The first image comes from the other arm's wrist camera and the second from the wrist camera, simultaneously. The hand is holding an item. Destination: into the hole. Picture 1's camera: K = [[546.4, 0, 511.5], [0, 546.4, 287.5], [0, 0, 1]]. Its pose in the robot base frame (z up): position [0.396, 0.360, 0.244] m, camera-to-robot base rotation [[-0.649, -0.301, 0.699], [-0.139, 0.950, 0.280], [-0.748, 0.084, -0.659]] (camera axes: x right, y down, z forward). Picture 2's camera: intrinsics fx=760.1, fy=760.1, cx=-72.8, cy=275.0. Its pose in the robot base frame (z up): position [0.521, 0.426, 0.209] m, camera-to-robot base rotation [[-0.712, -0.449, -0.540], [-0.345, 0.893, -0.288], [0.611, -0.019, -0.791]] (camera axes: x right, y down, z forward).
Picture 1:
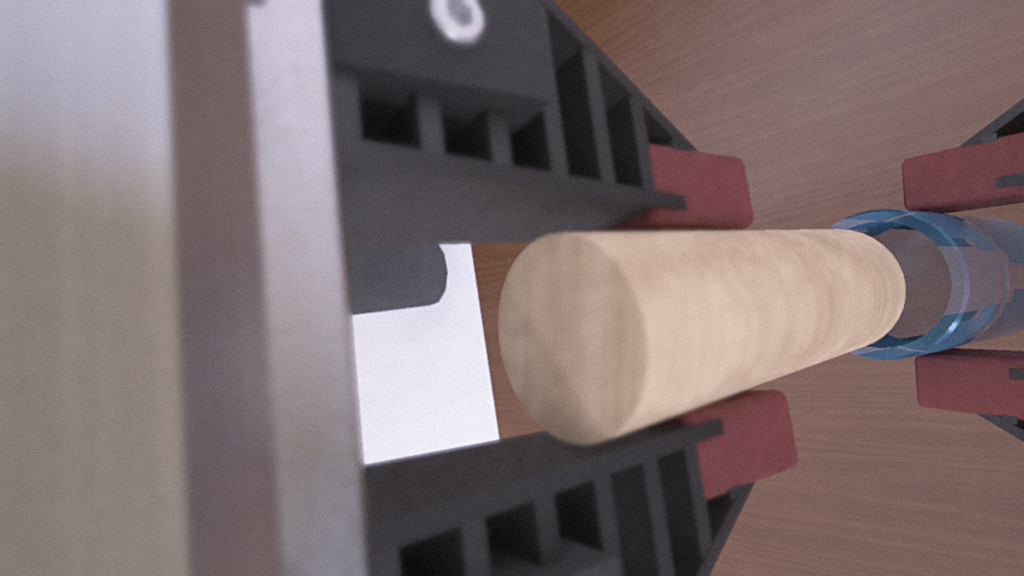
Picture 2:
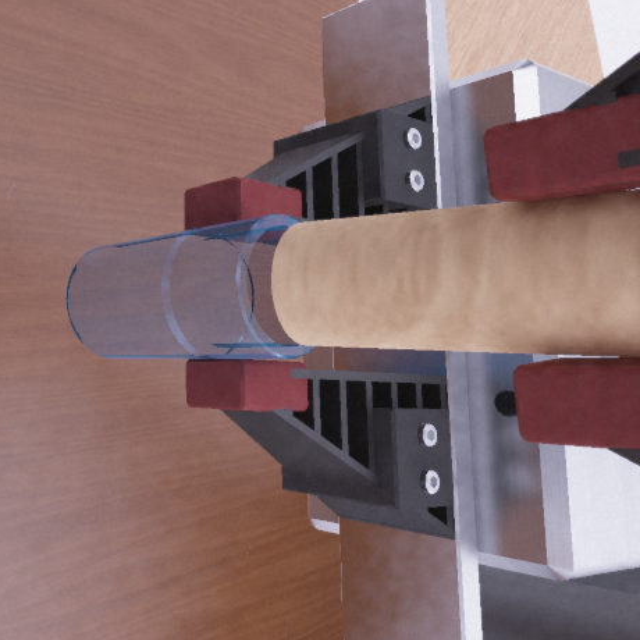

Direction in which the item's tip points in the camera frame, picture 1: [0.78, -0.07, 0.62]
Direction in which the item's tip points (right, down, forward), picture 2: [-0.57, 0.04, 0.82]
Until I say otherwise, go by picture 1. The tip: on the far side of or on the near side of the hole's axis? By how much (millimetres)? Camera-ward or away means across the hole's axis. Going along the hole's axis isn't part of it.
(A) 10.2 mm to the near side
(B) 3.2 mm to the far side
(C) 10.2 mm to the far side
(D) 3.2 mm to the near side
B
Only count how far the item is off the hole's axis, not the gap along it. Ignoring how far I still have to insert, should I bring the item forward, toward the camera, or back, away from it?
I should bring it forward.
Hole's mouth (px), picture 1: [874, 284]
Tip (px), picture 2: [305, 283]
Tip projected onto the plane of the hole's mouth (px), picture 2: [274, 286]
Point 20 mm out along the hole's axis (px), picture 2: [425, 273]
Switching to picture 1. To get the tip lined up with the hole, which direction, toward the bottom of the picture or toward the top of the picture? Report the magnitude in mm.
Up, 0.4 mm
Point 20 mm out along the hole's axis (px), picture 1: [798, 289]
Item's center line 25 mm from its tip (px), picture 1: [747, 305]
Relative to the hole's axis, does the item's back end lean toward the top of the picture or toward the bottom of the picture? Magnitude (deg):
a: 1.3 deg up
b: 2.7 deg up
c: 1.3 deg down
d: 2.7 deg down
d
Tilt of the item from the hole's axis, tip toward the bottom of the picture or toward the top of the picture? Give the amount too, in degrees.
Up, 2.7 deg
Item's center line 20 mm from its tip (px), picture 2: [463, 278]
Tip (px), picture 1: [834, 289]
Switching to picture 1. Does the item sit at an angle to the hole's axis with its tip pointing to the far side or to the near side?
Far side
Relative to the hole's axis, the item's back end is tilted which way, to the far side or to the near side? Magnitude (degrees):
Near side, 5.9 deg
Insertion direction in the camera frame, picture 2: [-0.48, 0.09, 0.87]
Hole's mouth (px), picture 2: [287, 285]
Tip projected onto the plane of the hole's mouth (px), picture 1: [852, 288]
